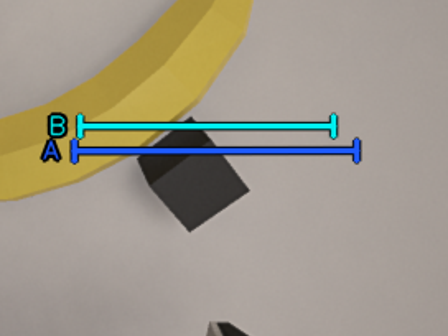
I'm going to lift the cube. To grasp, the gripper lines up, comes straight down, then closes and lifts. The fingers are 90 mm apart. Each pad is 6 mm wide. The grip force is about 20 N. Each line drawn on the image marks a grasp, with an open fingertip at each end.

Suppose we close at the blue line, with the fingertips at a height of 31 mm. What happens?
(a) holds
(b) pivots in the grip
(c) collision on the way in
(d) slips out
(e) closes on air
e
